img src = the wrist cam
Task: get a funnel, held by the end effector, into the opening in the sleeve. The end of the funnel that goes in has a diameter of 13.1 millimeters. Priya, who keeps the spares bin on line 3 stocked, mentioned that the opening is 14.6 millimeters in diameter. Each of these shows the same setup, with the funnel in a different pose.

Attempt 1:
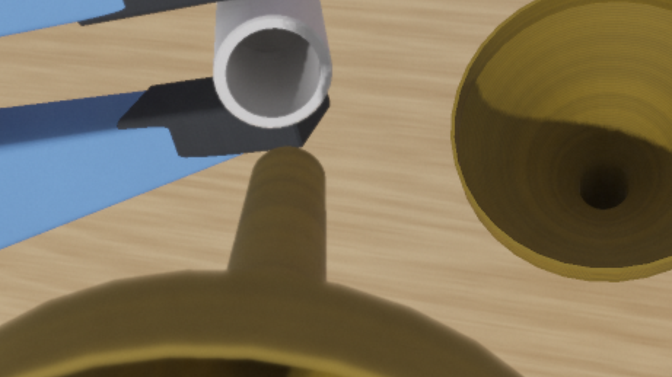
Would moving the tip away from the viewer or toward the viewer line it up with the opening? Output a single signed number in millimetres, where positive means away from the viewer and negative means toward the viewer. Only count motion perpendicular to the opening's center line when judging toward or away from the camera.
-7.3
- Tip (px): x=288, y=180
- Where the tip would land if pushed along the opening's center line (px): x=282, y=117
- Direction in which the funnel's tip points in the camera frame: [0.13, -0.50, 0.86]

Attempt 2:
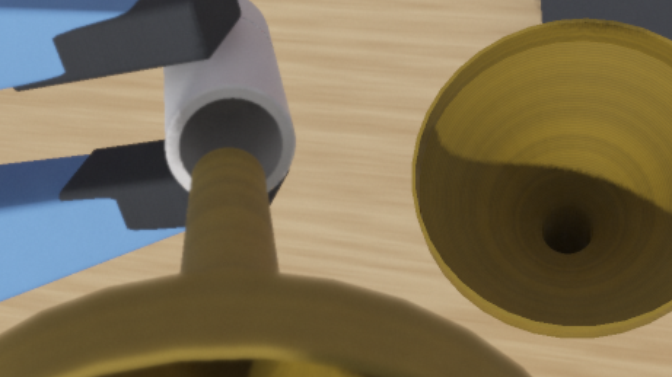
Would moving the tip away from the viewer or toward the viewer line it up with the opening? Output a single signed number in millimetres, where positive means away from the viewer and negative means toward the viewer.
-4.7
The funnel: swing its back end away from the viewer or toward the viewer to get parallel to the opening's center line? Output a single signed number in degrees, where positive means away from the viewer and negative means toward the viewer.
0
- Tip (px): x=228, y=181
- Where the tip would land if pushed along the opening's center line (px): x=227, y=177
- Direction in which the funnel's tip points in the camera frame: [0.03, -0.50, 0.86]

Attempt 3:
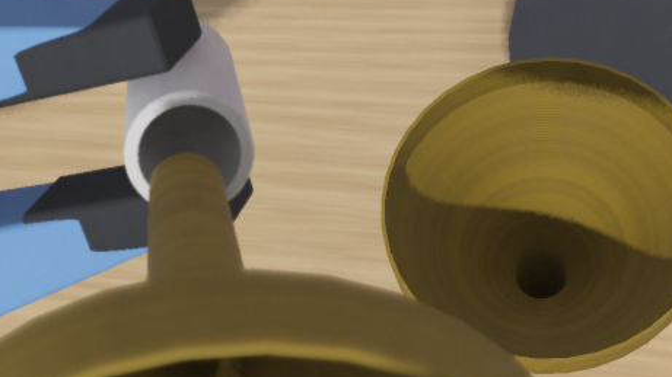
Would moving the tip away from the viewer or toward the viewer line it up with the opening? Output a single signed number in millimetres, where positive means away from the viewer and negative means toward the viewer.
-4.5
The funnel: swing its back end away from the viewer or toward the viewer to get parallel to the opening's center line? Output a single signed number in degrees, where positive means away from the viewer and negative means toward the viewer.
-5
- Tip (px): x=186, y=187
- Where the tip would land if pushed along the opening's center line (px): x=186, y=185
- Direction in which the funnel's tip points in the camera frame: [-0.04, -0.49, 0.87]

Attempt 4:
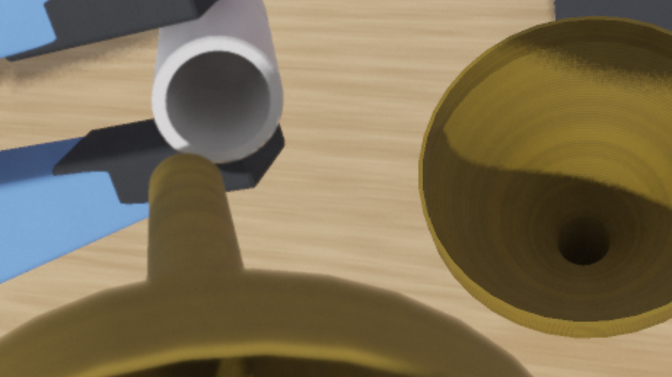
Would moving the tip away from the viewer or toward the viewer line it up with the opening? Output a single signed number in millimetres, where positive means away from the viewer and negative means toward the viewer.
-11.9
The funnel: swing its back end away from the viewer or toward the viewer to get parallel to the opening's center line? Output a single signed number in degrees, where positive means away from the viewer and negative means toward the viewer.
-4
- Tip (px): x=186, y=187
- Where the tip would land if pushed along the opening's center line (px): x=186, y=182
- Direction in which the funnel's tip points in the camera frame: [-0.04, -0.49, 0.87]

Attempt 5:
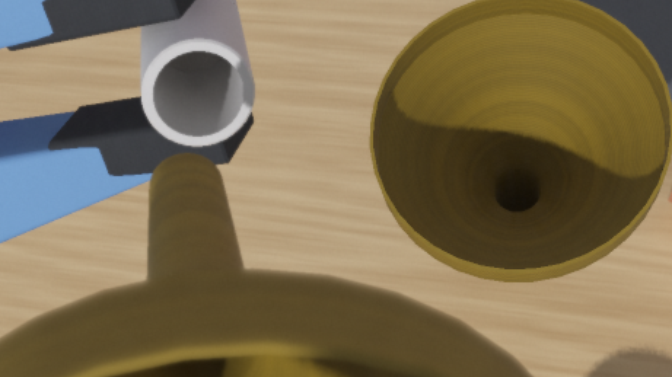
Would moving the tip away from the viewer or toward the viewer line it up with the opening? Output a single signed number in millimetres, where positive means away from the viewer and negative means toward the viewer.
-2.7
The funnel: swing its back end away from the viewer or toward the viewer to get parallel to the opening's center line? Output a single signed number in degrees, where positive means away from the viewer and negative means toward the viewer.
0
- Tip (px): x=186, y=187
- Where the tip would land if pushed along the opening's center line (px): x=180, y=111
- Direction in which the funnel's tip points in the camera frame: [-0.04, -0.49, 0.87]

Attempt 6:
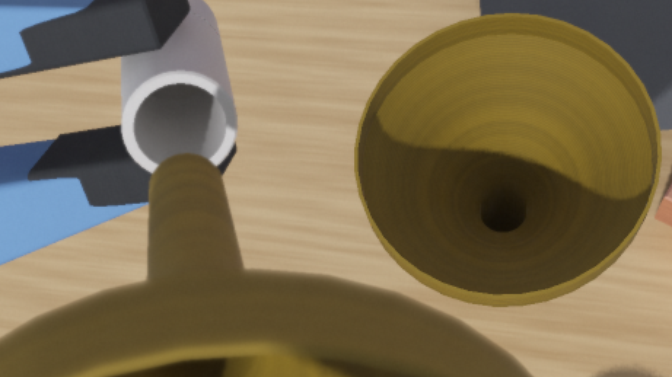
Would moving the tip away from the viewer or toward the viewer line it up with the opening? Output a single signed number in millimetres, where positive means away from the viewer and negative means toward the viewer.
0.0
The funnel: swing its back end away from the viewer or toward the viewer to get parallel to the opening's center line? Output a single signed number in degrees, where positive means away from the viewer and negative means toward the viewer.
0
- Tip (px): x=186, y=187
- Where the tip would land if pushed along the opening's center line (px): x=179, y=127
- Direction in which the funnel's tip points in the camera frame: [-0.04, -0.49, 0.87]
